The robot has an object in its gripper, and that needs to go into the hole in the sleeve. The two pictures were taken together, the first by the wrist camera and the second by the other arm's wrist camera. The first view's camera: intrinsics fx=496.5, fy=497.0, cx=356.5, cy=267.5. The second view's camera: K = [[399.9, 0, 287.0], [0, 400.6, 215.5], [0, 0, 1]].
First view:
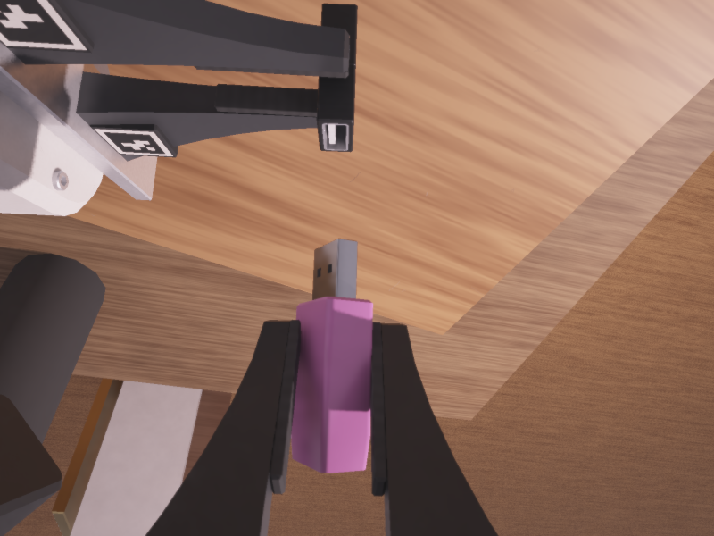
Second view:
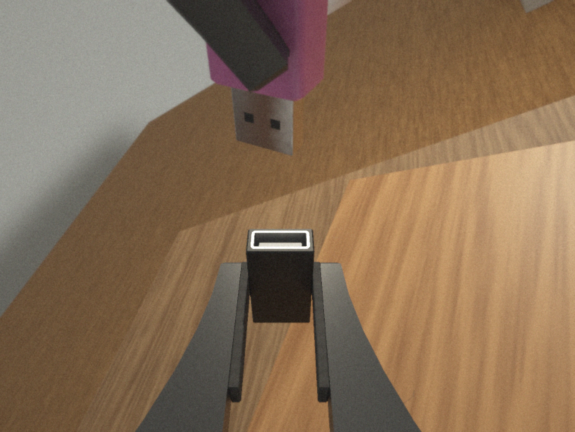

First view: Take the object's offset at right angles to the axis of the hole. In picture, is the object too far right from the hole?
Yes

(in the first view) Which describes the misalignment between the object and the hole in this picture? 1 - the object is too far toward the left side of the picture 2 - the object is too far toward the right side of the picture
2

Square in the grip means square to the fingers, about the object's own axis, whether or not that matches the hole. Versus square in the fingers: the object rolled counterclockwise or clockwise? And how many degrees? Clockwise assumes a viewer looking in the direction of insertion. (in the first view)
clockwise, 27°

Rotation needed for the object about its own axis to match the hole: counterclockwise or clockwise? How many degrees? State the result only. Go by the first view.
counterclockwise, 27°

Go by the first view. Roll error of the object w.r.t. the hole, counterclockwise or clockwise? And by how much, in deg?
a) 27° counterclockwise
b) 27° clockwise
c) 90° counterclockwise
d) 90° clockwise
b

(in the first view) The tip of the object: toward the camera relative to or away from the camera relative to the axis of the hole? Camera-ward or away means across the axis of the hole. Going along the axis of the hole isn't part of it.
toward

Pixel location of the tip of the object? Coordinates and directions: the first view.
(335, 245)

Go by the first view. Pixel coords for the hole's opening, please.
(335, 137)

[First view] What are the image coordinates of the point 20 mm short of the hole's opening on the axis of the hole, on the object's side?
(332, 224)

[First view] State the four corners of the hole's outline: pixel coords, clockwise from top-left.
(324, 124), (346, 125), (346, 149), (326, 149)

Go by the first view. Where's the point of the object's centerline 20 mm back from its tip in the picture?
(331, 341)

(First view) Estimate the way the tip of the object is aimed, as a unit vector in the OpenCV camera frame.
[0.03, -0.98, 0.19]

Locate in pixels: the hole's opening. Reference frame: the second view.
(280, 239)

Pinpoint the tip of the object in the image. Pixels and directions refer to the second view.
(269, 143)

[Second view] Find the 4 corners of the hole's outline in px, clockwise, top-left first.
(254, 232), (306, 232), (307, 247), (252, 247)

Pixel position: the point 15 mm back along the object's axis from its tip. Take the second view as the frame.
(266, 63)

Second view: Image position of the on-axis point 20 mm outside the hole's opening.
(279, 167)

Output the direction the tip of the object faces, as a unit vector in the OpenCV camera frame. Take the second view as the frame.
[0.00, 0.74, 0.67]

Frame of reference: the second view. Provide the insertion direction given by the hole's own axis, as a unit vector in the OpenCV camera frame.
[0.00, 0.74, 0.67]

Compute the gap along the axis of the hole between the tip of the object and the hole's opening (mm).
24.9 mm

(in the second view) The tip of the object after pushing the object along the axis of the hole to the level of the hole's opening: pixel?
(272, 237)

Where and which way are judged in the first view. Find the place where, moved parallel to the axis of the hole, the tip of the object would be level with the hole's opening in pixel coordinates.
(339, 134)

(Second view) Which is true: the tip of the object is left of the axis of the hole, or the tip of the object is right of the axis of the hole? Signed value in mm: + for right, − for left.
-1.8

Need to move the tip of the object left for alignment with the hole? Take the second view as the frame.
no
